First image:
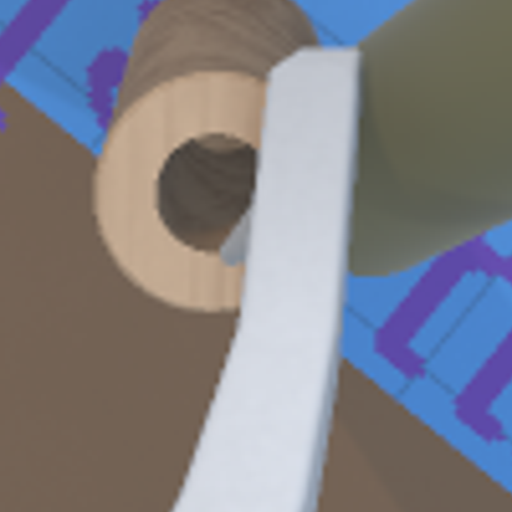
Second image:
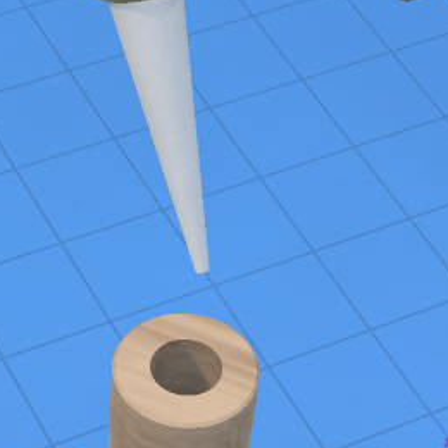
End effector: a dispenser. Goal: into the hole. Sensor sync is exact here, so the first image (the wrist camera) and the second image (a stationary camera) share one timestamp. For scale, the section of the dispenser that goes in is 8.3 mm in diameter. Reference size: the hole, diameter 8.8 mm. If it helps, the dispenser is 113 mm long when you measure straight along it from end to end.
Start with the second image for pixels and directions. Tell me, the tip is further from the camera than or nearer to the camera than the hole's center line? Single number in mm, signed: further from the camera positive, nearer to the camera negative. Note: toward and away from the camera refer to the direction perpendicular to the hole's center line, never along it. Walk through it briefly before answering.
The second image: tip at (202, 269), hole at (186, 367)
The first image: tip at (231, 253), hole at (215, 193)
Let g be the gap along the axis, d the offset away from the second image's camera, and s the offset to the right in the second image
s ≈ 0.8 mm
In the second image it looks 11.3 mm out along the axis: 0.63 g + 0.77 d = 11.3
In the first image it looks 1.5 mm across the axis (right is positive): 0.91 d + 0.41 s = 1.5
Solving: g = 16.4 mm, d = 1.3 mm
Answer: 1.3
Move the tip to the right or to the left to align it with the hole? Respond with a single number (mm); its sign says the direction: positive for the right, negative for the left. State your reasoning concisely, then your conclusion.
Tip at (202, 269), hole at (186, 367)
Gap along the axis ≈ 16.2 mm
Pushed straight in, it lands at (193, 359)
Its miss has a component of 6.5 px to the right
Scale that way ≈ 8.26 px/mm
Offset = 6.5 / 8.26 = 0.8 mm
Answer: -0.8
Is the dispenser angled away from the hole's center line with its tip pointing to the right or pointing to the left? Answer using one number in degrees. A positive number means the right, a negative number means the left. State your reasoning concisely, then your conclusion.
Tip at (202, 269)
20 mm back along its center line: (169, 109)
If it were straight, that would be at (214, 144)
The difference has a component of 49.2 px to the left
At about 9.22 px/mm, that's 49.2 / 9.22 = 5.3 mm
Its back end leans asin(5.3 / 20) = 15° that way, so its tip points to the right
Answer: 15
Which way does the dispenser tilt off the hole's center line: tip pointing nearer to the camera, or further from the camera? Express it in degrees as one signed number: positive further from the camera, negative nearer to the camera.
-21
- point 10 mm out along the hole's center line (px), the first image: (211, 226)
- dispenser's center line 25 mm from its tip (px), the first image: (323, 196)
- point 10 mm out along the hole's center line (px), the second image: (191, 313)
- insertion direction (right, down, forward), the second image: [-0.05, 0.63, 0.78]
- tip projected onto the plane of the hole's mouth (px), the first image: (235, 197)
